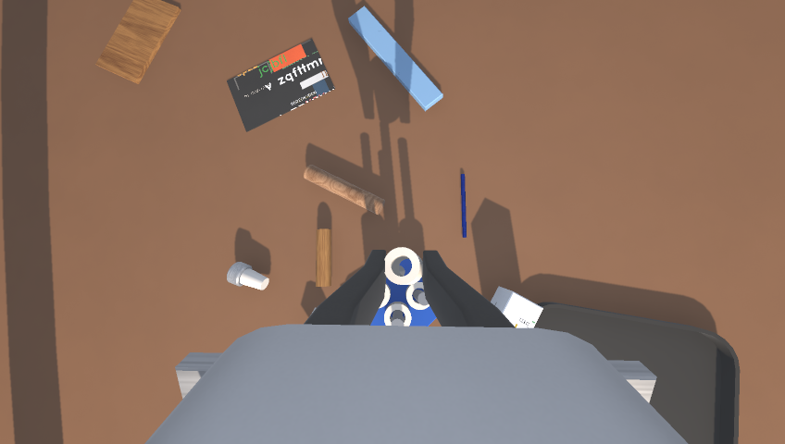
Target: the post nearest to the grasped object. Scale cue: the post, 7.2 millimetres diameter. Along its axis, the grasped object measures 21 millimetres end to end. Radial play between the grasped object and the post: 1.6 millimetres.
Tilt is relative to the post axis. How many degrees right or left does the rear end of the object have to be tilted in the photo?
10° right.
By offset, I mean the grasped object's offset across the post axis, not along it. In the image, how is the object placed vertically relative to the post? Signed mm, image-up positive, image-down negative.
+2 mm
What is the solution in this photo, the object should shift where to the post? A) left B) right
A
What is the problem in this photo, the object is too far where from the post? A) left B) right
B
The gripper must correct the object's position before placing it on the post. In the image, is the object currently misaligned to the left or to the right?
To the right
